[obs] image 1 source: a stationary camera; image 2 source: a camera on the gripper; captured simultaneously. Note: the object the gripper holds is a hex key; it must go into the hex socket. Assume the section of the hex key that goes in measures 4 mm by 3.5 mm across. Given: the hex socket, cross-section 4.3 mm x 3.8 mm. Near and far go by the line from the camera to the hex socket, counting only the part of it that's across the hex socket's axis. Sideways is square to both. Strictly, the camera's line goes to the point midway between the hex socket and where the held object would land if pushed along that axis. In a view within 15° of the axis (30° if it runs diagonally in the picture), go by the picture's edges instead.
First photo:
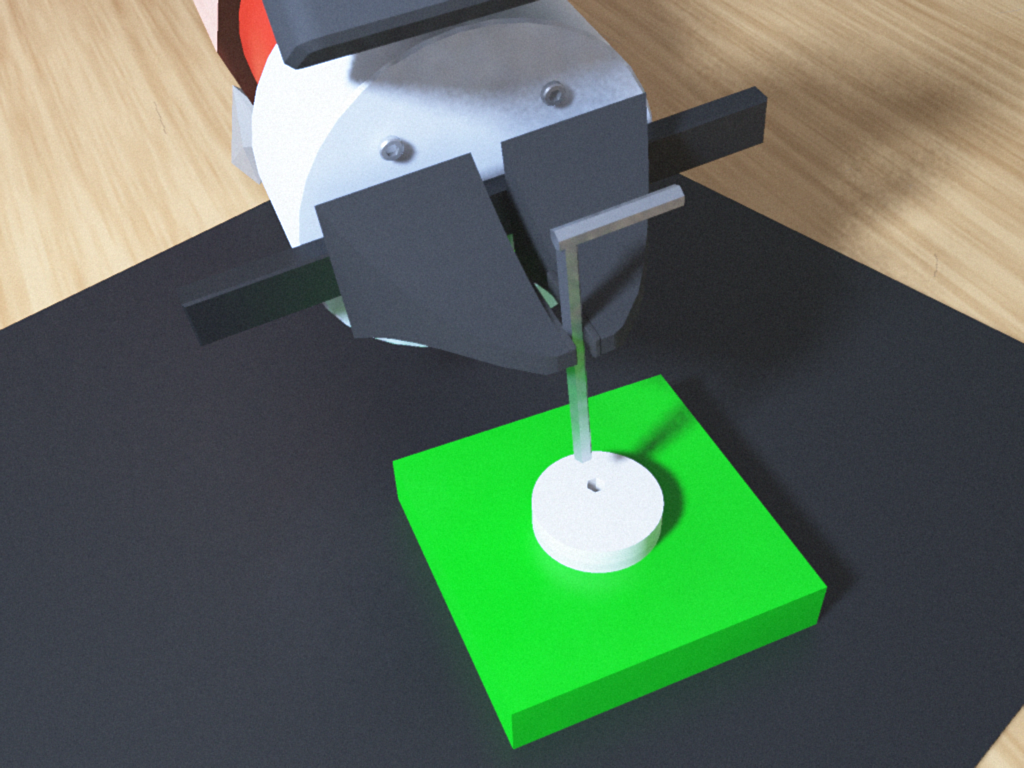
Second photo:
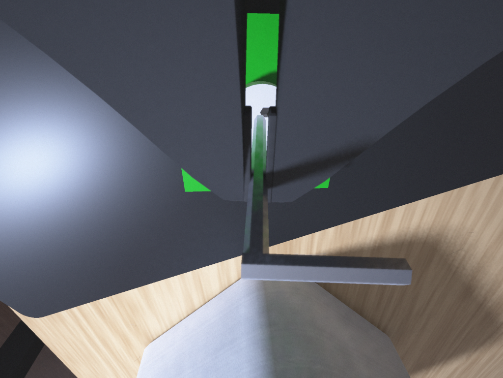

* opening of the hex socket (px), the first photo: (595, 484)
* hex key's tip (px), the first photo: (583, 456)
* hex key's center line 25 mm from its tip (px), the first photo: (577, 377)
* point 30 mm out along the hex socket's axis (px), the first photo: (599, 384)
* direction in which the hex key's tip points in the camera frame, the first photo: [0.09, 0.65, 0.75]
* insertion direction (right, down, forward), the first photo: [0.02, 0.73, 0.69]
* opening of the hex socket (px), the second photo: (265, 112)
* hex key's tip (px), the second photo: (260, 119)
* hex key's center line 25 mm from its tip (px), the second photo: (259, 153)
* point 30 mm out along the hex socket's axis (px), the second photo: (277, 140)
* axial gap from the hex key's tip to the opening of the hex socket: 10.3 mm
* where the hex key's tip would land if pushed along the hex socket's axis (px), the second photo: (257, 112)
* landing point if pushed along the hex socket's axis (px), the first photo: (582, 488)

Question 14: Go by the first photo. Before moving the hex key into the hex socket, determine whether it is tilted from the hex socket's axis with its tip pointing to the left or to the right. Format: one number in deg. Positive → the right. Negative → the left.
4

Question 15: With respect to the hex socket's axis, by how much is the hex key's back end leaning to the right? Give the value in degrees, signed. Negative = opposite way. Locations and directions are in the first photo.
-4

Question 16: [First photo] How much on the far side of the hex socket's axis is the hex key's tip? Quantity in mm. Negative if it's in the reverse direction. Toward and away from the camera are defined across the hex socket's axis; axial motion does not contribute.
-1.3

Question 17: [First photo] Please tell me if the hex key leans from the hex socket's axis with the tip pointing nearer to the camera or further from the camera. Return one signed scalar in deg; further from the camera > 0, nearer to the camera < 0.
6

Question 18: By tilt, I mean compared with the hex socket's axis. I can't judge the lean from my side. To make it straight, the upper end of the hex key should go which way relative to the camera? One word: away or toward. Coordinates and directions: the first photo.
away

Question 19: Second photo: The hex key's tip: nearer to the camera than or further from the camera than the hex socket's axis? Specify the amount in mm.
1.4 mm nearer

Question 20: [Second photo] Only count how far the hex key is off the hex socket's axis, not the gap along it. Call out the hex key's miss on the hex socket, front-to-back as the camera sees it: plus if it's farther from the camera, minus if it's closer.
-1.4 mm

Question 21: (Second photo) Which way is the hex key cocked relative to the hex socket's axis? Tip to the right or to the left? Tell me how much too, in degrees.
7 degrees right

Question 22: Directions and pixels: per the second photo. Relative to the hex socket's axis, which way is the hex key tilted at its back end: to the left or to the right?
left
